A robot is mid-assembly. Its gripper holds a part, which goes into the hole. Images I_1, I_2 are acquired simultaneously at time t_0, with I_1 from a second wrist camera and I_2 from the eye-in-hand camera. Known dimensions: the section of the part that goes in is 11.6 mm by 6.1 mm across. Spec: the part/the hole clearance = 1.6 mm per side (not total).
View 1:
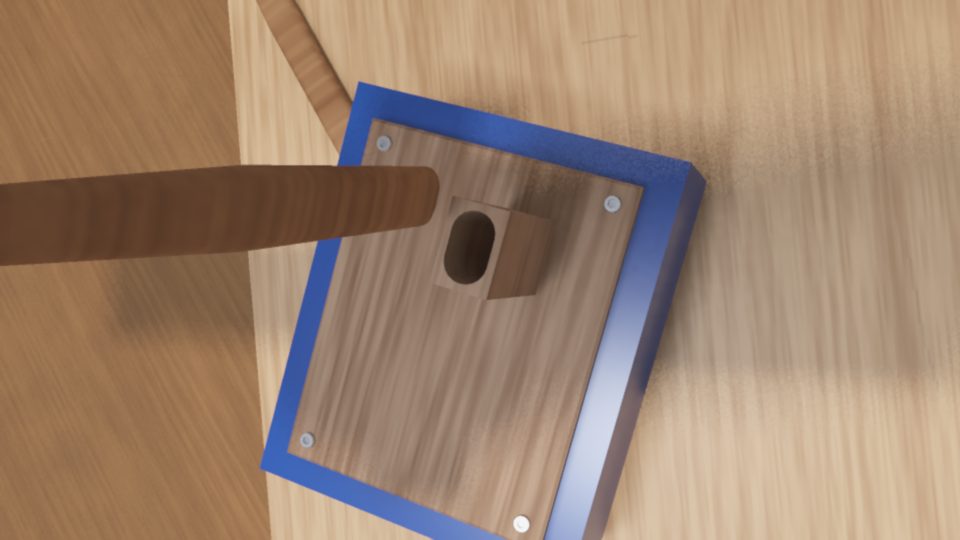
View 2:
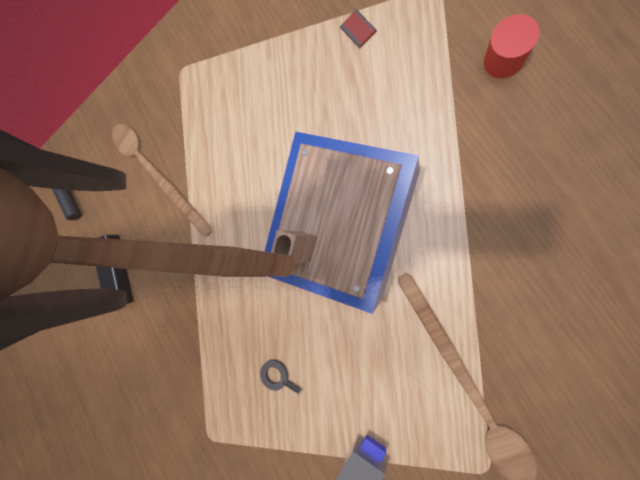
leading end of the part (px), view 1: (429, 195)
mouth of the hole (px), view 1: (469, 247)
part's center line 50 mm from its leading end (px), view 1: (290, 205)
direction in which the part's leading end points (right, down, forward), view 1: [0.34, -0.10, 0.93]
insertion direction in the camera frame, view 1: [0.31, 0.00, 0.95]
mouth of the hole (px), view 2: (282, 247)
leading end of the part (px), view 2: (290, 266)
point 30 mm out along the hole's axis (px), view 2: (256, 249)
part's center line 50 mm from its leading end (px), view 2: (245, 262)
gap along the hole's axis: 4 mm
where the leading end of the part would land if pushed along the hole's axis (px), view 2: (293, 265)
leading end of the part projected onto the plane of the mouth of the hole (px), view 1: (436, 197)
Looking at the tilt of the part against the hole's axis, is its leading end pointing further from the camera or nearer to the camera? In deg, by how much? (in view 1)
nearer, 1°
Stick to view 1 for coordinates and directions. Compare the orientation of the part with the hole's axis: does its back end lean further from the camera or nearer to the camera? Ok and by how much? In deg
further, 1°
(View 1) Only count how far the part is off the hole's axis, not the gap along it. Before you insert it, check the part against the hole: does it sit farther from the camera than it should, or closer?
Farther
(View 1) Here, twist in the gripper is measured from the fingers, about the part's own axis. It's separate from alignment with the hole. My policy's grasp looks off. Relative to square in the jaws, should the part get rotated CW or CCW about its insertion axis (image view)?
CCW
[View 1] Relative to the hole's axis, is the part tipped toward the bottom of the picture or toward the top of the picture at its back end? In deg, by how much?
down, 6°
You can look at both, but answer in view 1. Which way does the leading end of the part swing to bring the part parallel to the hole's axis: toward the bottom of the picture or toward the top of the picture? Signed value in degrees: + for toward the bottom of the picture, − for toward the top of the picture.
6
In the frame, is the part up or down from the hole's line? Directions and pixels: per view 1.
It's up from the line in the frame.
